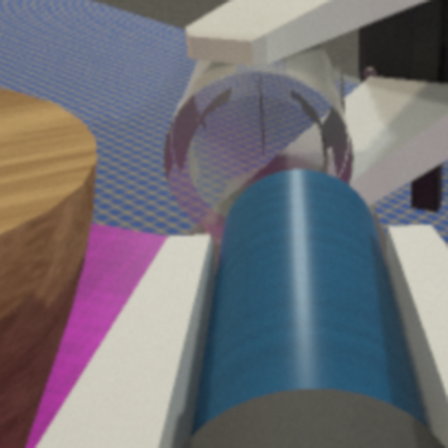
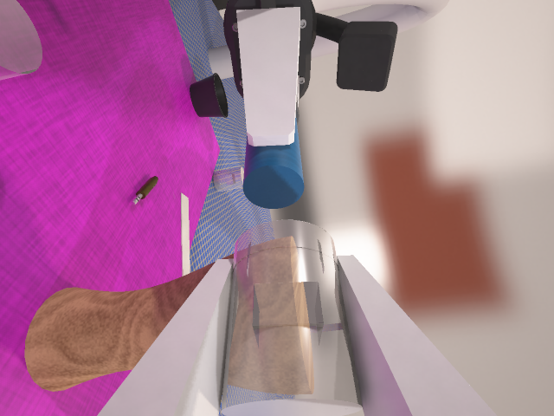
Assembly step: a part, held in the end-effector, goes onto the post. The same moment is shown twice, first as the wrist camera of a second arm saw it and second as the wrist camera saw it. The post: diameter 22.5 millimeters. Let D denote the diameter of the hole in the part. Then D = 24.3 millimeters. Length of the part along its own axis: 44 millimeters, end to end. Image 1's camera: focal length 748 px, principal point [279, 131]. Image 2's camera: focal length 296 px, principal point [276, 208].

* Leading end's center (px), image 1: [258, 162]
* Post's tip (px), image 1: [299, 240]
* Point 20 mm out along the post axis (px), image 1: [296, 183]
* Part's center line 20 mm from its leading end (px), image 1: [261, 123]
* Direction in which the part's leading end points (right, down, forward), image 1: [0.00, 0.35, -0.94]
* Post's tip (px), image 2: [273, 188]
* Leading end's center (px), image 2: [284, 250]
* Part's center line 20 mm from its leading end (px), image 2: [287, 309]
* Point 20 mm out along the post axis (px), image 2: [274, 232]
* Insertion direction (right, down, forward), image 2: [-0.02, -0.75, 0.66]
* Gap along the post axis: 22.9 mm
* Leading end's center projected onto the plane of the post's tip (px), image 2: [282, 200]
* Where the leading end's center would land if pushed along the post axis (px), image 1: [254, 223]
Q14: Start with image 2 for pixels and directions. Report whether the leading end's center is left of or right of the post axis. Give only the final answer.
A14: Right
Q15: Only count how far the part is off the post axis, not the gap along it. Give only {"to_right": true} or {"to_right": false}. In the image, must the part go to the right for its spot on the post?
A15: {"to_right": false}
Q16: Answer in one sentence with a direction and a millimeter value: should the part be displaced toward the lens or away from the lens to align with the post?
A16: It should be displaced 6.4 mm toward the lens.
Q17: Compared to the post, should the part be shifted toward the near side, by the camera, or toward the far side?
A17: Toward the near side, 6.4 mm.
